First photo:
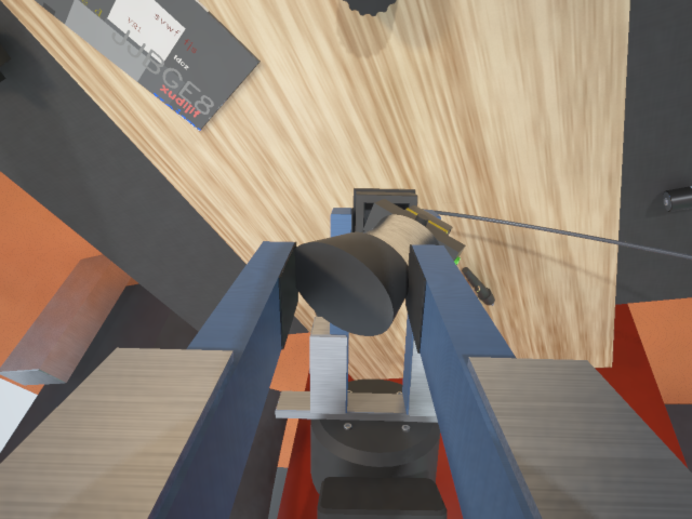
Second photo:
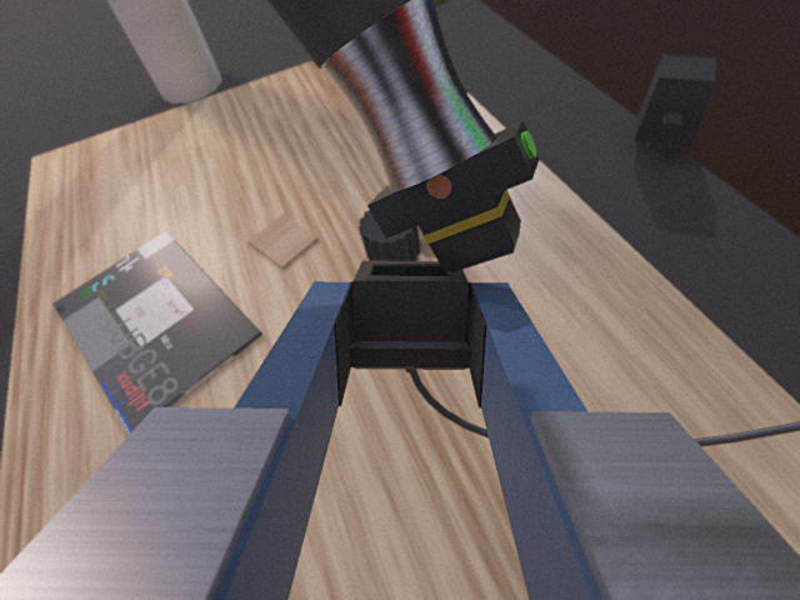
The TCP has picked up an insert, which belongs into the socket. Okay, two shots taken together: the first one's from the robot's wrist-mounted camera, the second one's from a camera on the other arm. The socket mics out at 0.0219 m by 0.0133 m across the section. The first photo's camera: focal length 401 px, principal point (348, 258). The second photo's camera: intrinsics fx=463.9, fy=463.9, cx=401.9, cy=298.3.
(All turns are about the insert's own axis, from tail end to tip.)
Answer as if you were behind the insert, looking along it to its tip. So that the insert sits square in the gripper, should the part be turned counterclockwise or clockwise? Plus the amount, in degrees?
counterclockwise, 21°
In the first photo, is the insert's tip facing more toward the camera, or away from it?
away
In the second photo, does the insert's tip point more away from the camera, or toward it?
away
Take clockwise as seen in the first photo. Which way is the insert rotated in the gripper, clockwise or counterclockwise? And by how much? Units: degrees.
clockwise, 21°
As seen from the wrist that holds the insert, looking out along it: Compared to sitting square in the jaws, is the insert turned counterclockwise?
no
